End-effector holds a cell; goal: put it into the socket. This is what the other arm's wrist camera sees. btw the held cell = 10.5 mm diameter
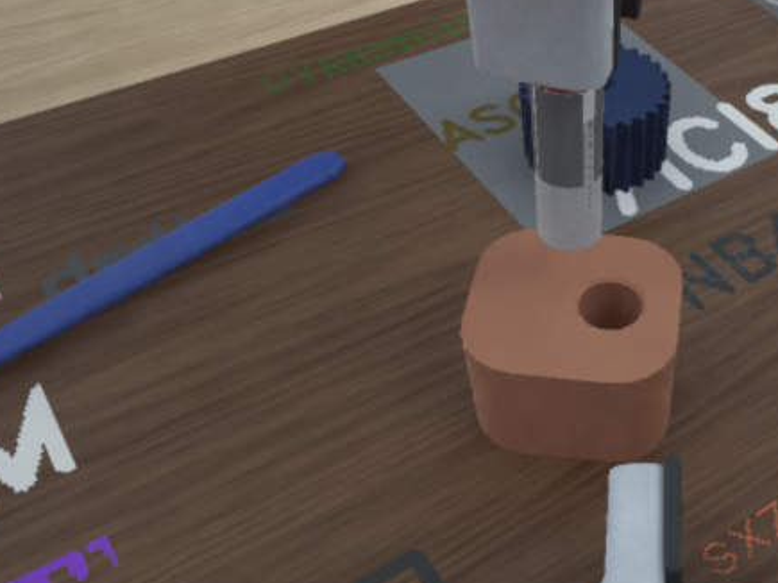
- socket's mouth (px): (610, 303)
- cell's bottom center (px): (569, 232)
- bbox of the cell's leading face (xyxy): [539, 213, 599, 252]
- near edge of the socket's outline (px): (611, 327)
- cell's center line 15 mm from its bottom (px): (568, 154)
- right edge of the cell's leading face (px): (599, 232)
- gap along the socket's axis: 11.4 mm
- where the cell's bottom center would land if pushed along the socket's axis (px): (571, 281)
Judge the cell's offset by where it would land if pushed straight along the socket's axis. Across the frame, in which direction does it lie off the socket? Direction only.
left
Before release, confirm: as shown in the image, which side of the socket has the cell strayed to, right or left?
Left
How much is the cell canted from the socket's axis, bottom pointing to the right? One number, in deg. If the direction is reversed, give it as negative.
-1
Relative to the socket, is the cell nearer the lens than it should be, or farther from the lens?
Farther
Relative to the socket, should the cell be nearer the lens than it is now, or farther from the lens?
Nearer
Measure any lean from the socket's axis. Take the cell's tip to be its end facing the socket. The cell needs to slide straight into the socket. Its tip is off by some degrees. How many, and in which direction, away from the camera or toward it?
3 degrees, toward the camera.
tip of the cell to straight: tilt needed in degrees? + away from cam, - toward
+3°
